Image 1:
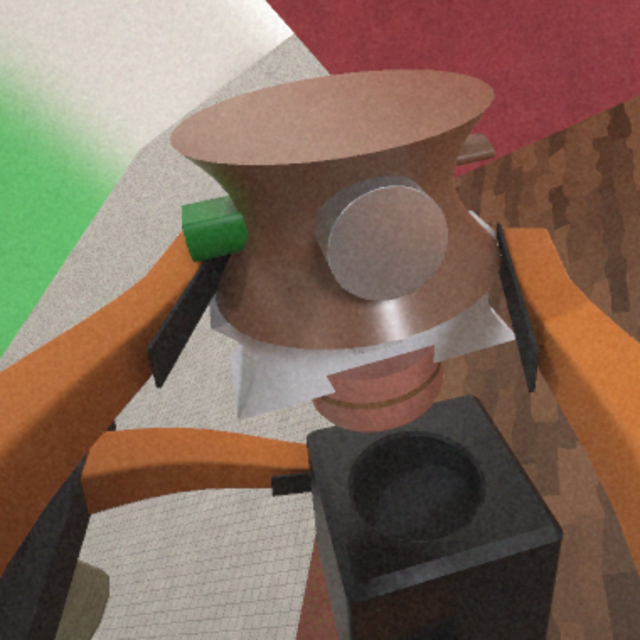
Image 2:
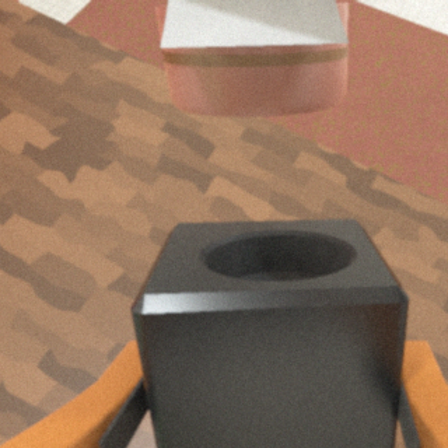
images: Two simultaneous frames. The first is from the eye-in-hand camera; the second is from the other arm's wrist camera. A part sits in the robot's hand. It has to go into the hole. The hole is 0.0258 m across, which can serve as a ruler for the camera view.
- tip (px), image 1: (377, 385)
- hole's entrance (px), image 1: (416, 481)
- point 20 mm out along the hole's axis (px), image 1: (416, 403)
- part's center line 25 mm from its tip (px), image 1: (358, 265)
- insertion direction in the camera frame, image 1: [0.02, 0.89, 0.45]
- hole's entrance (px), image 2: (278, 252)
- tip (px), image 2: (260, 101)
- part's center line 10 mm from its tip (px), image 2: (254, 17)
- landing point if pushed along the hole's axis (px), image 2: (267, 266)
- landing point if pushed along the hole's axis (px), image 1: (380, 481)

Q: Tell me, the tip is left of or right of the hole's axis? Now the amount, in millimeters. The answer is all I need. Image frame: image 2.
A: left, 2.0 mm

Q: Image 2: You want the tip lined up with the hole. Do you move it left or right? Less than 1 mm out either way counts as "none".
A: right

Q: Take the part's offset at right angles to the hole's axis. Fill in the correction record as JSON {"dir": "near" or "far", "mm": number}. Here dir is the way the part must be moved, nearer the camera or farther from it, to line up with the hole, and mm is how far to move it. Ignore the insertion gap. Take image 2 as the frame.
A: {"dir": "far", "mm": 6.9}

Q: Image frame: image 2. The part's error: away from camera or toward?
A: Toward the camera.

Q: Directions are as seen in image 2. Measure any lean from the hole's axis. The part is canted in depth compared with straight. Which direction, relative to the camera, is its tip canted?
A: Away from the camera

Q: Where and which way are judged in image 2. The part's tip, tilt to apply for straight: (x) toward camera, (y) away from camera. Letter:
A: x
